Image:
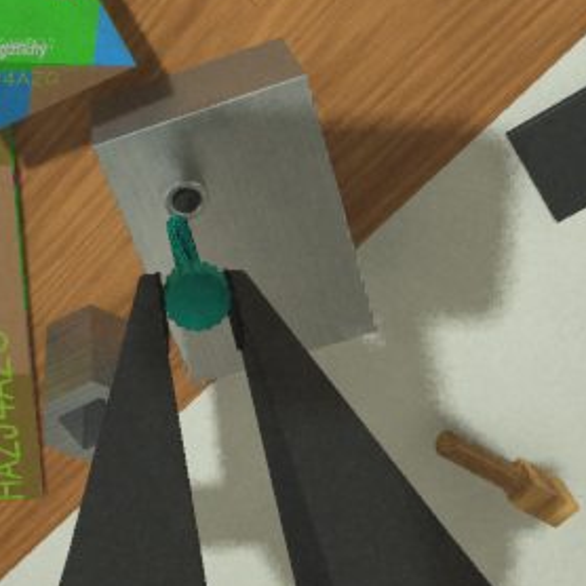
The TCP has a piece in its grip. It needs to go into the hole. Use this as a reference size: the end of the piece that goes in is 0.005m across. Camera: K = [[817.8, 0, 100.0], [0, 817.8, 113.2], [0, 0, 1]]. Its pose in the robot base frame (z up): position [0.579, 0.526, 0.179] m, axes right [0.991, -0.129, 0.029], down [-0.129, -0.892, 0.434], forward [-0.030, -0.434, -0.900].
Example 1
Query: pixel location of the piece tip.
[177, 224]
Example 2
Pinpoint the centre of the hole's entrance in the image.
[186, 201]
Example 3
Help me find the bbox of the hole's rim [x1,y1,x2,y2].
[171, 189, 200, 214]
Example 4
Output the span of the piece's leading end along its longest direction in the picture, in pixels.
22 px
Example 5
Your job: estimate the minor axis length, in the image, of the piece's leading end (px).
20 px
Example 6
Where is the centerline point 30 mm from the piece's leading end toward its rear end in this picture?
[195, 291]
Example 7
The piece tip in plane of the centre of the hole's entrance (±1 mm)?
Yes
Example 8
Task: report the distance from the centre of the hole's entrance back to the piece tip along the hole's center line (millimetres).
1 mm
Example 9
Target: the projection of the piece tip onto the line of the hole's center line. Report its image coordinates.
[186, 203]
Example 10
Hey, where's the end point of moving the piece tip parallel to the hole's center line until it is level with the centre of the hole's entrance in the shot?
[176, 223]
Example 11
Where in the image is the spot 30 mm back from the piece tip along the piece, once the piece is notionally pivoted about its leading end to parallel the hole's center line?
[195, 315]
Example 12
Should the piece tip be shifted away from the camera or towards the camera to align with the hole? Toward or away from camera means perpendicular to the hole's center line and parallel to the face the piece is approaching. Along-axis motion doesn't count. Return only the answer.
Towards
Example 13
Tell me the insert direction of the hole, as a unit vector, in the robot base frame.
[0.00, 0.00, -1.00]
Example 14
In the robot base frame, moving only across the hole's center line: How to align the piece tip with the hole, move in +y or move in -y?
+y
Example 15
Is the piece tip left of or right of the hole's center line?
Left
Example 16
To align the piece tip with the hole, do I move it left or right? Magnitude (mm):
Right, 3 mm
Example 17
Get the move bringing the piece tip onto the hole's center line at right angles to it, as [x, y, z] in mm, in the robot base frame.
[2.5, 5.2, 0.0]
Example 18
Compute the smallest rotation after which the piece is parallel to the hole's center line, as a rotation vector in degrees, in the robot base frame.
[10, -1, 0]
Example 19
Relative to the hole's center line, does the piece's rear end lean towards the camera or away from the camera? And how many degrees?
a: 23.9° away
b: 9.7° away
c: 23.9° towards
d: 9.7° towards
d
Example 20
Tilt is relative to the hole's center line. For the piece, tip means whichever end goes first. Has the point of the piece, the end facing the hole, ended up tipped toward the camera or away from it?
Away from it
